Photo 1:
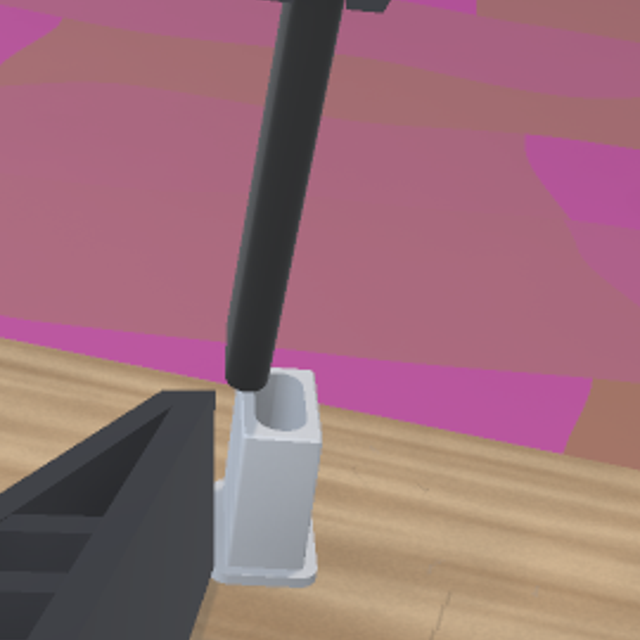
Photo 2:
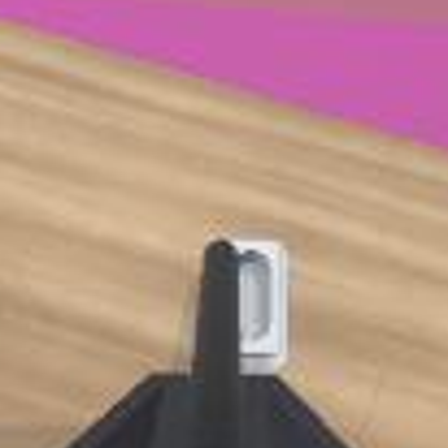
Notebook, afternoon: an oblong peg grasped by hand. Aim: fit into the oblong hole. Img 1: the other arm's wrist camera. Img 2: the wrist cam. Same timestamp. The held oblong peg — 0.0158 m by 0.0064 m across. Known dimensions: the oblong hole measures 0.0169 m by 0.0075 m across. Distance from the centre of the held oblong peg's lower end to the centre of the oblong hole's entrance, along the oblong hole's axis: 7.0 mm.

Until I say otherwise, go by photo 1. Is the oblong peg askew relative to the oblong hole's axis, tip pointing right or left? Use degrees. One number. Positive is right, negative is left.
-2
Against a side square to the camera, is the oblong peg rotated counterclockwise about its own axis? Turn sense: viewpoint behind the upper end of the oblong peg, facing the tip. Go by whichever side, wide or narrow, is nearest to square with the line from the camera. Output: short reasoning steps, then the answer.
Across its tip, its midline runs from (225,348) to (269,351)
Square to the camera, that would run from (225,346) to (269,353)
So it's rolled about 7° counterclockwise
Answer: yes
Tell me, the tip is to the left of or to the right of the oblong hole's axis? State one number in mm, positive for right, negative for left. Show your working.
Tip at (247,350), oblong hole at (279,400)
Gap along the axis ≈ 7.0 mm
Pushed straight in, it lands at (241,392)
Its miss has a component of 38.9 px left
Scale that way ≈ 6.84 px/mm
Offset = 38.9 / 6.84 = 5.7 mm
Answer: -5.7
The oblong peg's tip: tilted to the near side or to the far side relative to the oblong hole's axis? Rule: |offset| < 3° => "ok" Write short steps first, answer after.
If it were straight, the oblong peg would be seen about 62° from end-on
It's seen about 42° from end-on
Its upper end leans 62 - 42 = 20° to the near side, so its tip points to the far side
Answer: far side
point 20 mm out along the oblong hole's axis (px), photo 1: (297,277)
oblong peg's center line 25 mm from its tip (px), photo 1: (270,228)
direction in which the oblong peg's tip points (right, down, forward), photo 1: [-0.20, 0.77, 0.61]
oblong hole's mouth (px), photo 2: (250,295)
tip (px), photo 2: (220,282)
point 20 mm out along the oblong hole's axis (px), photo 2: (253,285)
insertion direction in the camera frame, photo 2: [0.02, 0.21, 0.98]
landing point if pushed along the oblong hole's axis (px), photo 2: (220,286)
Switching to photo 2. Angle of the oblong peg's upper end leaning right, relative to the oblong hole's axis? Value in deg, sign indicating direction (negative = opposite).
0
